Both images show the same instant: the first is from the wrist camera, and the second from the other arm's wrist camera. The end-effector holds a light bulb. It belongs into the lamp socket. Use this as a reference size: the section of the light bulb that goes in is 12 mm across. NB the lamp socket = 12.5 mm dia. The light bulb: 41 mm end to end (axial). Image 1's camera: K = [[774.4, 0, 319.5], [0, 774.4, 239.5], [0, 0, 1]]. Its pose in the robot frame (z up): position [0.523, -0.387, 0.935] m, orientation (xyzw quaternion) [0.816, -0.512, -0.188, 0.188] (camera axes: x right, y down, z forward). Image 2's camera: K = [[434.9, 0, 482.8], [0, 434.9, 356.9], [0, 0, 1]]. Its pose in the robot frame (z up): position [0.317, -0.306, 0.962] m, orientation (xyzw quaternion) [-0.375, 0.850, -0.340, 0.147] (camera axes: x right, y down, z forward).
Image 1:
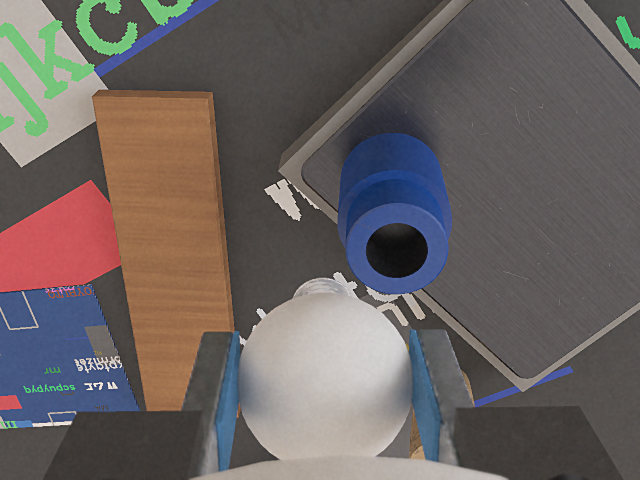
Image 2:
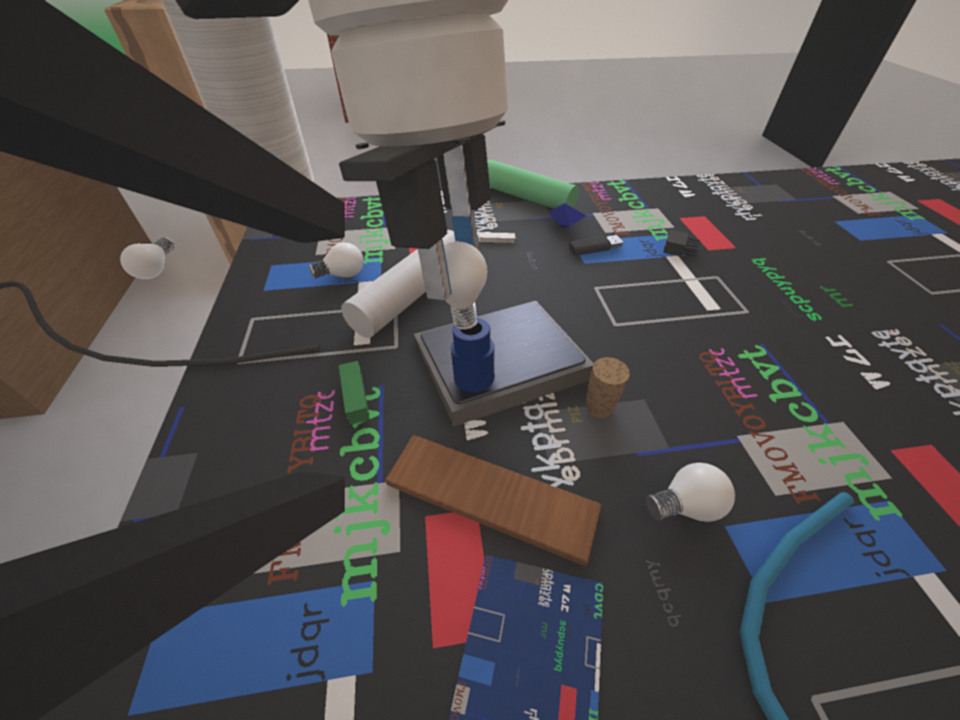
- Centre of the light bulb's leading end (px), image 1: (322, 304)
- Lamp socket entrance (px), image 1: (396, 251)
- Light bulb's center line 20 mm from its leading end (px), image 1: (324, 356)
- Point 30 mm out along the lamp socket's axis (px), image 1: (403, 333)
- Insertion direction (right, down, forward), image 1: [0.05, -0.45, 0.89]
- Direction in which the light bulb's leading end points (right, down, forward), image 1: [-0.01, -0.34, 0.94]
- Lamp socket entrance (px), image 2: (471, 328)
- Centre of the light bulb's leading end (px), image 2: (465, 323)
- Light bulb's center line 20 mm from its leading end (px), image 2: (460, 287)
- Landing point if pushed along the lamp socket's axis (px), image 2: (467, 345)
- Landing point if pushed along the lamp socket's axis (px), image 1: (325, 267)
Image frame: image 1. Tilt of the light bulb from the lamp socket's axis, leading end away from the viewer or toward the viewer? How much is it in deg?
Away, 6°
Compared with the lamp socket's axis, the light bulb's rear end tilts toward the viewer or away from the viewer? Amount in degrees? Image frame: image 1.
Toward, 6°
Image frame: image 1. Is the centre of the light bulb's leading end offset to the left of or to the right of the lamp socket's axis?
Left
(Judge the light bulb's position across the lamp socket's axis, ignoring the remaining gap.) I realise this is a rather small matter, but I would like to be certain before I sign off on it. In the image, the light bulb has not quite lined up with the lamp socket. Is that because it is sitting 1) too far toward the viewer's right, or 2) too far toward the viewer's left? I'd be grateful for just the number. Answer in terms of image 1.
2
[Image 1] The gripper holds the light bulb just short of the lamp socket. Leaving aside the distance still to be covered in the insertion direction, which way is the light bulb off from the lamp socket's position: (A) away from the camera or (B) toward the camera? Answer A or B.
A
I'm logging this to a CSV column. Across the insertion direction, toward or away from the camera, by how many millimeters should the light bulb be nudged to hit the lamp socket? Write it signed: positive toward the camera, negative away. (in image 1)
4.0
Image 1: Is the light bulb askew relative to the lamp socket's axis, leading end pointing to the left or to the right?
Left
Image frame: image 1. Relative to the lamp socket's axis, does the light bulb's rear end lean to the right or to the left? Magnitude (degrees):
Right, 4°
